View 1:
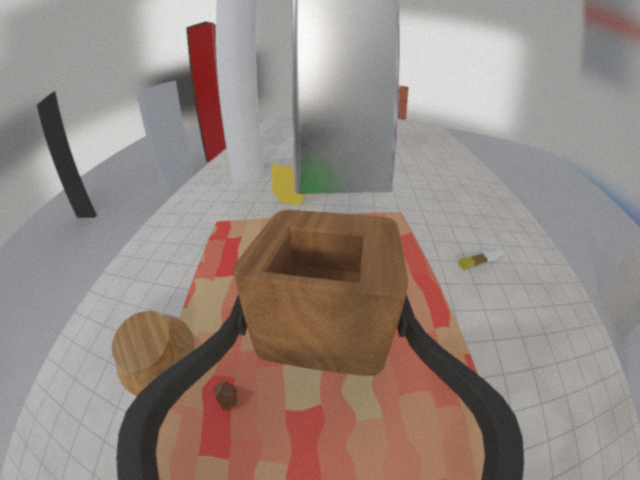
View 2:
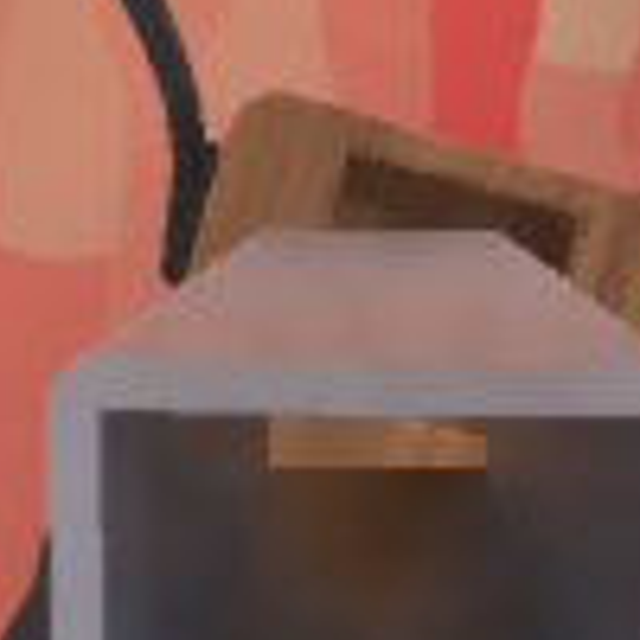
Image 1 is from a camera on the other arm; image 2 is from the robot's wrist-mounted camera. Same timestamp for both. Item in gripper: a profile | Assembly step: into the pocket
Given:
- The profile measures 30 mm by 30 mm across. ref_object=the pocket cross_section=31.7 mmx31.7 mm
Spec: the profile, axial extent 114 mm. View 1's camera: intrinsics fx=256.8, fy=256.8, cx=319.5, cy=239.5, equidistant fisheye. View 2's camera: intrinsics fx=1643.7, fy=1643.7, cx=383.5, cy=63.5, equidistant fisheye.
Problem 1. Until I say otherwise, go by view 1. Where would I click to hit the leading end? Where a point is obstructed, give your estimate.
(338, 179)
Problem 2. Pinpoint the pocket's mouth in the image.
(319, 249)
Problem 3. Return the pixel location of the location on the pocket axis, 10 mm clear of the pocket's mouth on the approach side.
(319, 225)
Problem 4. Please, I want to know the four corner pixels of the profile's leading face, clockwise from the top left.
(294, 170), (368, 168), (394, 192), (294, 194)
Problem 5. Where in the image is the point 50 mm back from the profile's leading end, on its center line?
(339, 34)
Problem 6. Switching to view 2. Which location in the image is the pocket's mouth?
(432, 301)
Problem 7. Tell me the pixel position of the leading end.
(378, 360)
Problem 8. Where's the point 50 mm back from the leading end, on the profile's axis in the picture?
(377, 438)
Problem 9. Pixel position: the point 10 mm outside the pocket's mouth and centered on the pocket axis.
(434, 309)
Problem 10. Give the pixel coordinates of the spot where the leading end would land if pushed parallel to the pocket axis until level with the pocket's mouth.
(379, 334)
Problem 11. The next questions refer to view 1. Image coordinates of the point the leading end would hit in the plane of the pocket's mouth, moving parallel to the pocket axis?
(336, 243)
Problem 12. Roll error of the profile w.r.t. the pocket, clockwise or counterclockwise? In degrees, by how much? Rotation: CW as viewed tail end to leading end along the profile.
counterclockwise, 15°
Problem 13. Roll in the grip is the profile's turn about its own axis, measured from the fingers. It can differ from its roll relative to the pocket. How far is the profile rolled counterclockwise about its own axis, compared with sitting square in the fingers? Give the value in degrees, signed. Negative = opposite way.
0
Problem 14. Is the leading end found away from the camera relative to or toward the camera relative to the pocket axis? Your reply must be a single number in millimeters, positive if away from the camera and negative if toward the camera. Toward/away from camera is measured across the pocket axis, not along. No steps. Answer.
5.2
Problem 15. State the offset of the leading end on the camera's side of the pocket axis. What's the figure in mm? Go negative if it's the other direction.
-5.2
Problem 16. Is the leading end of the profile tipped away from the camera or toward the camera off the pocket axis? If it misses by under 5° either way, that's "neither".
neither
